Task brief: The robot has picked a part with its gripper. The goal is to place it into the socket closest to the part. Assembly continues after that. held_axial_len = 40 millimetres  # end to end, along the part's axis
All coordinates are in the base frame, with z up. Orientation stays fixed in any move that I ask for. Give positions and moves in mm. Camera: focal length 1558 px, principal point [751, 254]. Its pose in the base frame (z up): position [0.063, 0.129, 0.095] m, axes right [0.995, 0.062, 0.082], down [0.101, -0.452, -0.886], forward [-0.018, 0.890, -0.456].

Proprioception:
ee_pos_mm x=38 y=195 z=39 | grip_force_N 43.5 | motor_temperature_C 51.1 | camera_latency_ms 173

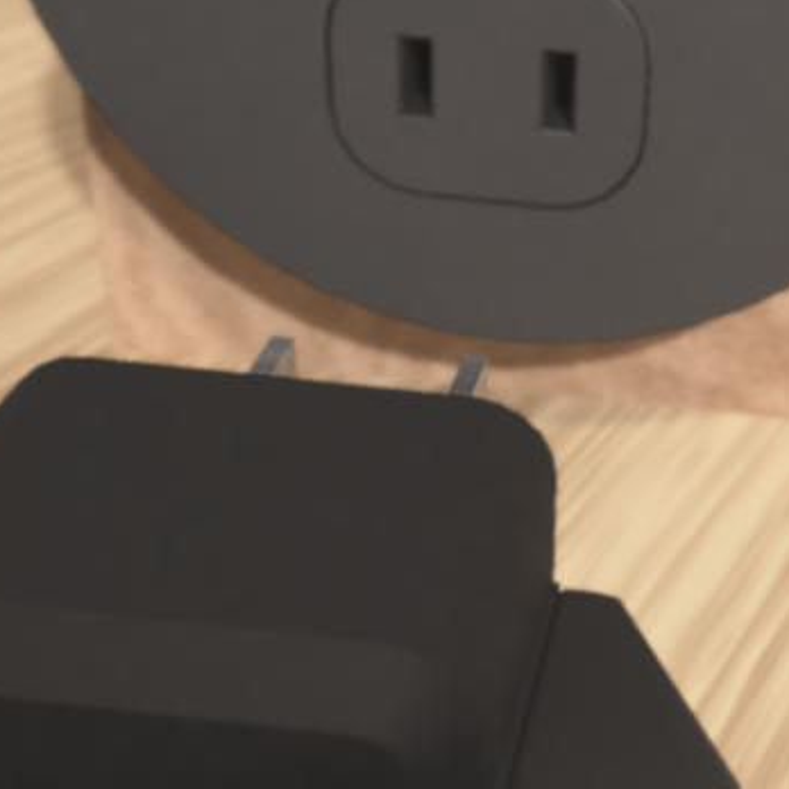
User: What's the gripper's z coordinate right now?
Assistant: 39

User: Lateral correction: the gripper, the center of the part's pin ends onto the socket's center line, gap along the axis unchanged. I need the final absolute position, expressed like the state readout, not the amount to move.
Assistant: x=36 y=195 z=44
